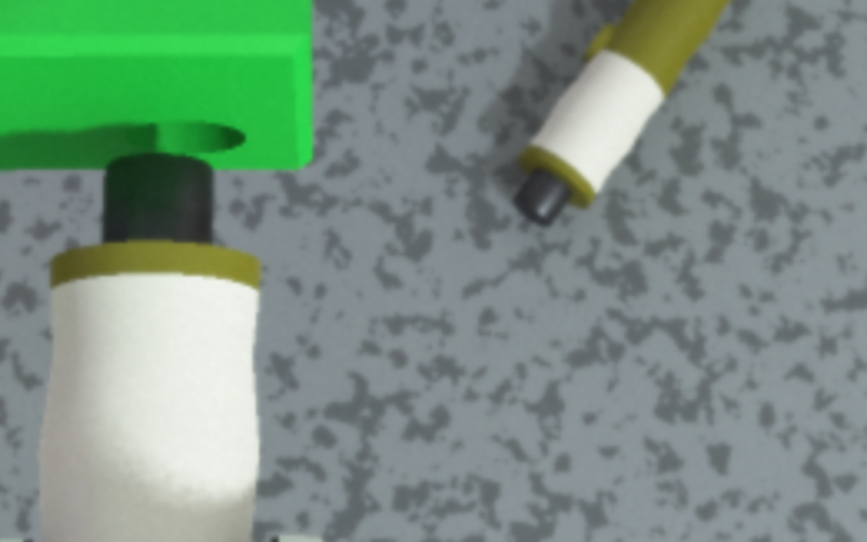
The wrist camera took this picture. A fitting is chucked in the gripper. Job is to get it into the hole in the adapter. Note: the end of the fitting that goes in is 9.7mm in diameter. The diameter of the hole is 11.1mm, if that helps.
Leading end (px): (159, 166)
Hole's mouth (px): (185, 137)
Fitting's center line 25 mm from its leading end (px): (149, 461)
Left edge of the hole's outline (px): (123, 136)
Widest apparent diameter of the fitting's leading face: 104 px
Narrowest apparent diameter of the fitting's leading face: 27 px
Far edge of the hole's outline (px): (184, 153)
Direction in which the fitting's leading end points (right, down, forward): [-0.01, -0.92, 0.39]
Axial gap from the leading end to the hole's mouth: 3 mm
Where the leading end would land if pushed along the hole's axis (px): (160, 129)
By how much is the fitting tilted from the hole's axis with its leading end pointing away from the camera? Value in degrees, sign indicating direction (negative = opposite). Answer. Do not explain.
0
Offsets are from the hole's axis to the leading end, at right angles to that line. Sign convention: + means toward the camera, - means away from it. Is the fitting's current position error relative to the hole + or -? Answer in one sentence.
The error is +.
